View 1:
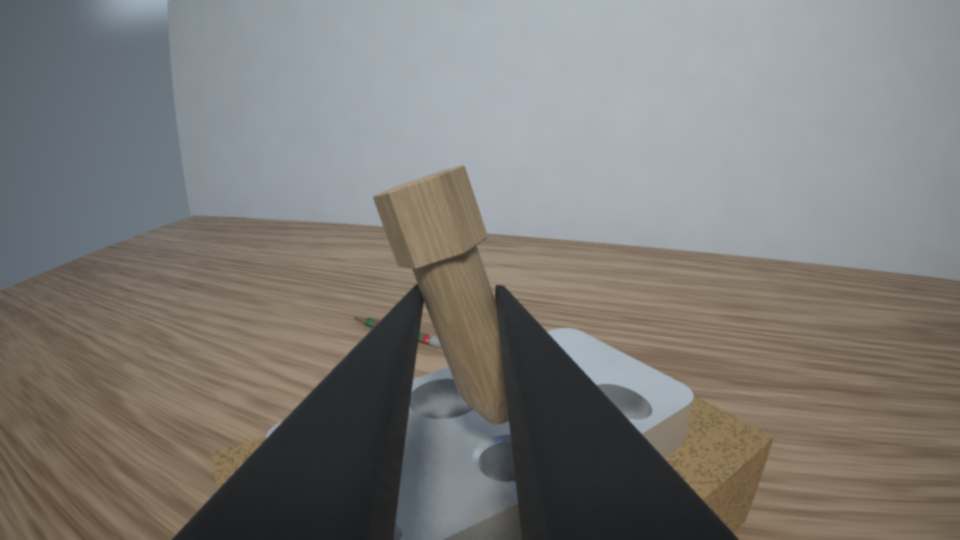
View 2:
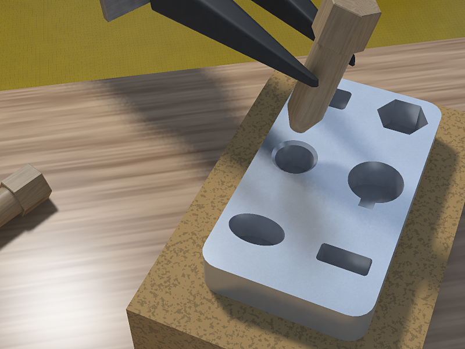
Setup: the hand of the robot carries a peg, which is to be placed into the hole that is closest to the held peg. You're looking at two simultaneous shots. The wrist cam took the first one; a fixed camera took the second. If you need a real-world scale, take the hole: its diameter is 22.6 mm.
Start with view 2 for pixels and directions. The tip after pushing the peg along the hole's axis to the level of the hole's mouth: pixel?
[295, 152]

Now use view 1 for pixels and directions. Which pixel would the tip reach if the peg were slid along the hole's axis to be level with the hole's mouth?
[502, 461]

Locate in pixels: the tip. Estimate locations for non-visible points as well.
[501, 416]

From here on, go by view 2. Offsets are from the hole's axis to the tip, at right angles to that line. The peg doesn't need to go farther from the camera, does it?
No, it doesn't.

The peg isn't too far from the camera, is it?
Yes, it is.

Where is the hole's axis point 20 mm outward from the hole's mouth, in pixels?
[296, 131]

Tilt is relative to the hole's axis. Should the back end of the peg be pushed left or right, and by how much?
Left, 15°

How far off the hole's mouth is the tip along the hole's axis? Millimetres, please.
20.2 mm

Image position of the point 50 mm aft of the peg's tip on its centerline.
[330, 54]

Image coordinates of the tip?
[297, 127]

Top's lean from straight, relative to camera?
6° away from the camera.

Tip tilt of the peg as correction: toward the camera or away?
As correction, the tip should be tilted 6° away from the camera.

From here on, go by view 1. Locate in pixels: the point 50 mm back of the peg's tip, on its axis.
[452, 280]

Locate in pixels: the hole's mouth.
[509, 456]

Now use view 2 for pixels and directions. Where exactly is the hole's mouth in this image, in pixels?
[294, 156]

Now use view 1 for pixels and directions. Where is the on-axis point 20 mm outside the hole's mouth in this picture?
[508, 412]

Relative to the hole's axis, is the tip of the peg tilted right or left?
Right

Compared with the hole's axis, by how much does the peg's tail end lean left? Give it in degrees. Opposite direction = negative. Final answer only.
+15
